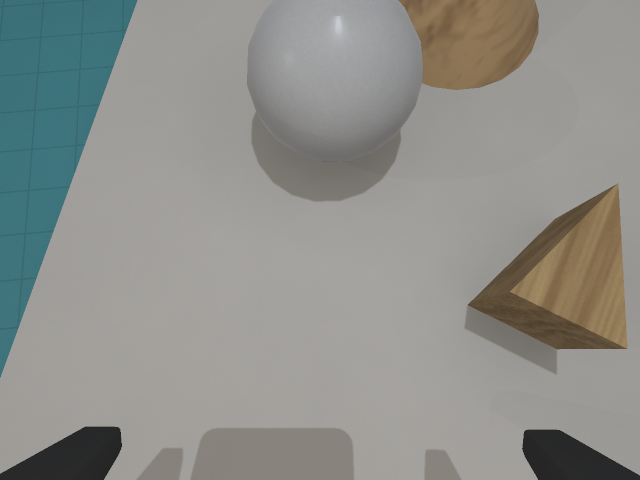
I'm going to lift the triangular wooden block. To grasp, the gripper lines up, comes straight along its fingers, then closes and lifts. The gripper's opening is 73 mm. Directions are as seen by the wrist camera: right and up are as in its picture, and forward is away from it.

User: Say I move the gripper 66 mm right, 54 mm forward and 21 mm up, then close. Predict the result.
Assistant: It's held firmly, and lifts cleanly.
